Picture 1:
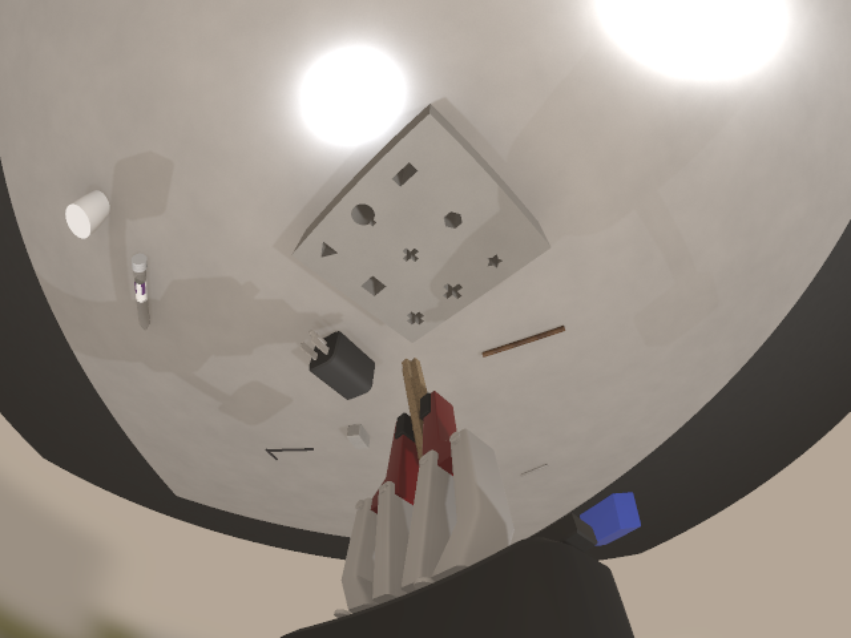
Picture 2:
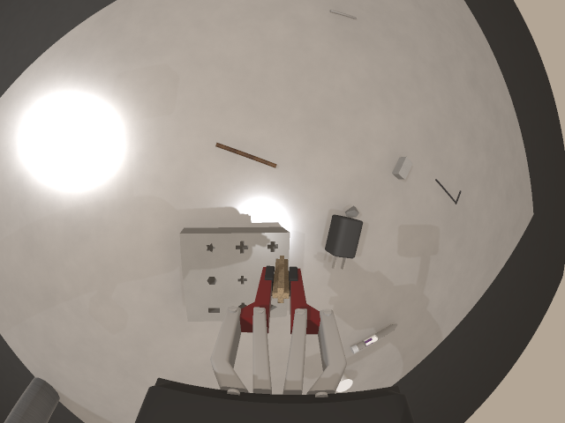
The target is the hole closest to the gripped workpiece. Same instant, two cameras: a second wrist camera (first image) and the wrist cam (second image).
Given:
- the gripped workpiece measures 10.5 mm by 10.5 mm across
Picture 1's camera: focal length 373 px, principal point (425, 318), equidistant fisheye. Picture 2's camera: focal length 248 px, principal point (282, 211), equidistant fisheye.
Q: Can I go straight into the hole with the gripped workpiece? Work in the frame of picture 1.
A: Not yet. Tilt the gripped workpiece's back end 9 deg left and 11 deg away from the camera, pivoting on its leading end. Move the gripped workpiece 1.3 mm right and 2.0 mm away from the camera. Then guide it straight in.
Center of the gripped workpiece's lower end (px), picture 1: (410, 364)
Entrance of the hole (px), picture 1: (415, 318)
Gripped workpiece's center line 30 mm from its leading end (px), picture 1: (418, 400)
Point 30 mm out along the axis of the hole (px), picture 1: (413, 352)
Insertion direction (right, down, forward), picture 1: [0.02, -0.67, 0.74]
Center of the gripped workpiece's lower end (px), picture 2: (281, 260)
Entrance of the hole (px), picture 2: (272, 246)
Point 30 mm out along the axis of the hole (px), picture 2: (279, 254)
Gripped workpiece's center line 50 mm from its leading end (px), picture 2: (281, 283)
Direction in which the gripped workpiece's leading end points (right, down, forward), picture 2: [0.01, -0.12, 0.99]
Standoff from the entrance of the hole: 41.3 mm
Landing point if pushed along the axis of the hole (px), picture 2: (272, 248)
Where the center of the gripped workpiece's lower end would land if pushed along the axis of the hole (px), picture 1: (413, 315)
